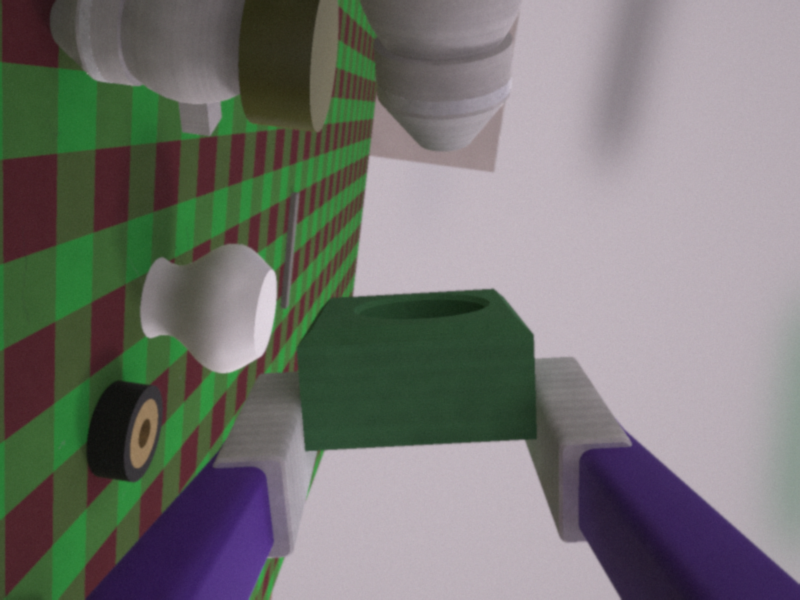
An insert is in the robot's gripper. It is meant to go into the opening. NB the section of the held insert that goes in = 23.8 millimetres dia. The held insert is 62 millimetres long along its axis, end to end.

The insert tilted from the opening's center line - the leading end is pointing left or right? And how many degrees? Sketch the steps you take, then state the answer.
Leading end at [444, 139]
20 mm back along its center line: [442, 30]
If it were straight, that would be at [438, 27]
The difference has a component of 2.2 px right
At about 5.7 px/mm, that's 2.2 / 5.7 = 0.4 mm
Its rear end leans asin(0.4 / 20) = 1° that way, so its leading end points left
So: left, 1°
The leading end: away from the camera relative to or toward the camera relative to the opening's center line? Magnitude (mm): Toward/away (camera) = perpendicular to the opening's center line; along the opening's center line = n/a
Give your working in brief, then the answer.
Leading end at [444, 139], opening at [421, 305]
Gap along the axis ≈ 31.1 mm
Pushed straight in, it lands at [452, 303]
Its miss has a component of 0.6 px away from the camera
Scale that way ≈ 0.9 px/mm
Offset = 0.6 / 0.9 = 0.7 mm
So: away, 0.7 mm
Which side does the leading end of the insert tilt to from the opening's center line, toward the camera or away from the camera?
away
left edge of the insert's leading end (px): [416, 140]
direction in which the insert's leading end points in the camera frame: [0.05, 0.79, 0.61]
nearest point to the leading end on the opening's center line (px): [412, 140]
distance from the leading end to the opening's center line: 6.0 mm
